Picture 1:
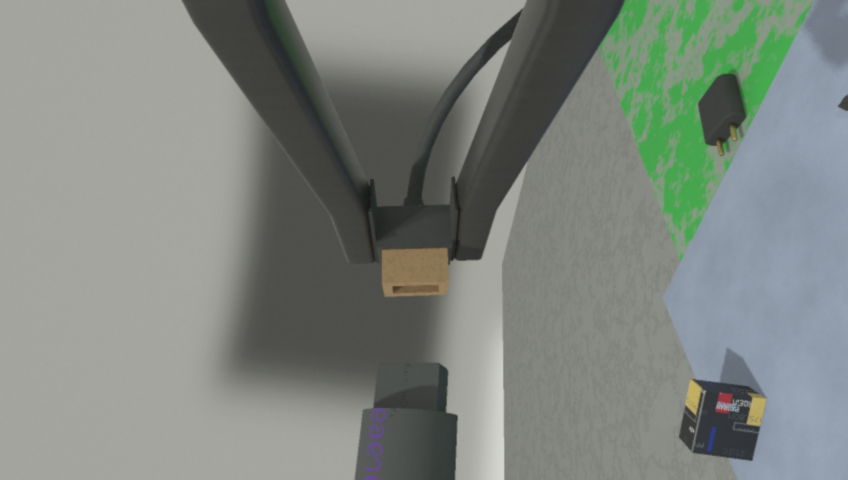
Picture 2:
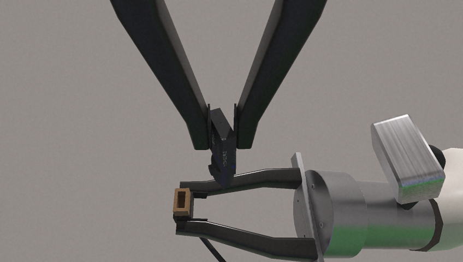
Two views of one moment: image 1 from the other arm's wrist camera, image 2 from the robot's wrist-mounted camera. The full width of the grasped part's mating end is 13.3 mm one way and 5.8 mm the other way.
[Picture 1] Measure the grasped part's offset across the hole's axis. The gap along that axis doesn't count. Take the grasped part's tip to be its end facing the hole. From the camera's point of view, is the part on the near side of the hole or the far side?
The near side.
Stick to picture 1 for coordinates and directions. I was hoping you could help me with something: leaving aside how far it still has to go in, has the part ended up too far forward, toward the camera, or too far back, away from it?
forward
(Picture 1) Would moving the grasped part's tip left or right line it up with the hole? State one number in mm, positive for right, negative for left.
1.1
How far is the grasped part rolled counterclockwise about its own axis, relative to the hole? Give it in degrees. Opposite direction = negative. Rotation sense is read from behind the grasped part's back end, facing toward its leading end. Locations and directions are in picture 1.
21
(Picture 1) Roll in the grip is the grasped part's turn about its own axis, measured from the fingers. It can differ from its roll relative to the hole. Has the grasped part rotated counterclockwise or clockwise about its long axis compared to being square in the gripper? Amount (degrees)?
Counterclockwise, 21 deg
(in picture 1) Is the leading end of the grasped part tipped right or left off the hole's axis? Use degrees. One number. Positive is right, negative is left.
6
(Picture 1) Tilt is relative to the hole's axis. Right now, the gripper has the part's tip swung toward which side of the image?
Right
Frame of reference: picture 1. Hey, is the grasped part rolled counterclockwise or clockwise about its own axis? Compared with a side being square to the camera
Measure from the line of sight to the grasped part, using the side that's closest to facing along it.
Counterclockwise
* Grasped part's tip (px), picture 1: (413, 365)
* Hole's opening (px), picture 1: (415, 289)
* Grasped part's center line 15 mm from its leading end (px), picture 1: (407, 444)
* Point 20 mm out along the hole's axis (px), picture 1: (417, 358)
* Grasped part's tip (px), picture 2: (223, 181)
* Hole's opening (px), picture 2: (181, 199)
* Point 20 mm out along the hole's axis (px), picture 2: (177, 188)
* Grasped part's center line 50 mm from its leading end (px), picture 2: (221, 134)
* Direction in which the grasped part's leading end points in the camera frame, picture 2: [0.00, 0.67, 0.74]
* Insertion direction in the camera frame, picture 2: [-0.01, 0.59, 0.81]
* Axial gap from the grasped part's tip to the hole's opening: 28.8 mm
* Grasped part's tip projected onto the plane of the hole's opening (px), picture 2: (223, 197)
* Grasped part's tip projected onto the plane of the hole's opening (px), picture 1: (410, 238)
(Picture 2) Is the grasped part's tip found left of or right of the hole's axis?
Right
